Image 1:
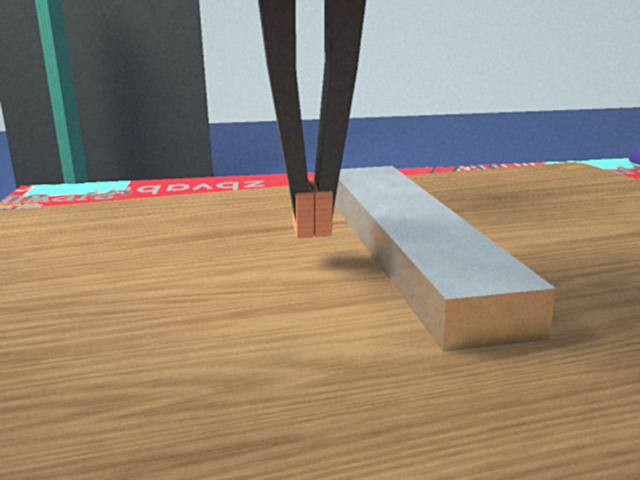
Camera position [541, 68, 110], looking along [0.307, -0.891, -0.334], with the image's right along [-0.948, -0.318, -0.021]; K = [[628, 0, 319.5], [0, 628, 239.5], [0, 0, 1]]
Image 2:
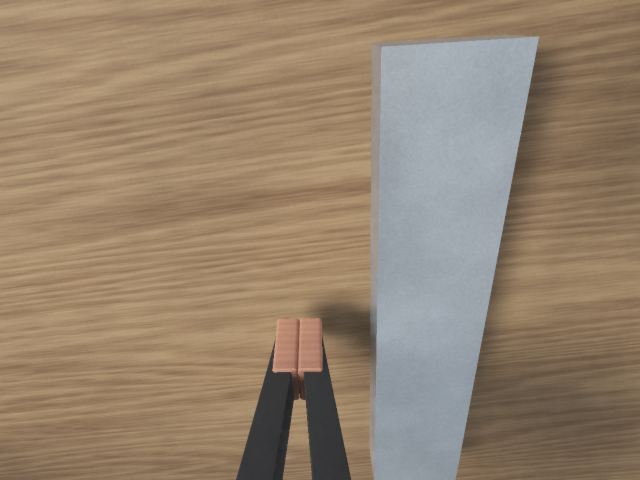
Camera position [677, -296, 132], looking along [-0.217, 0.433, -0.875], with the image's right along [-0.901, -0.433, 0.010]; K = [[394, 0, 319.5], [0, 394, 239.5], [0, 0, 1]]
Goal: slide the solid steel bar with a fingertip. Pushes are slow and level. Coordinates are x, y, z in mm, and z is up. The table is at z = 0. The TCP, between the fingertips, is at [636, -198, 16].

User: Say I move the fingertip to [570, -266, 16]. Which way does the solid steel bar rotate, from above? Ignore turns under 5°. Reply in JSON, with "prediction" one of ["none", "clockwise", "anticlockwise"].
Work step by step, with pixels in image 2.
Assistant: The push goes from [300, 333] to [553, 262].
In image 2, it goes mostly right.
The center of mass is at [423, 316]. Projected to the push's height, it's at [427, 325].
The push's line passes above the center of mass.
Pushing right, above the center of mass, turns it clockwise.
Answer: {"prediction": "clockwise"}

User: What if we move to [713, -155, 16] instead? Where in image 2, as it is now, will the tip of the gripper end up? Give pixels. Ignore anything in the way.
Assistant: [77, 345]

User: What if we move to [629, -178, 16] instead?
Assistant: [297, 372]

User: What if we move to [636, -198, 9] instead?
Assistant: [301, 322]

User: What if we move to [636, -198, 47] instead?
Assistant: [297, 400]
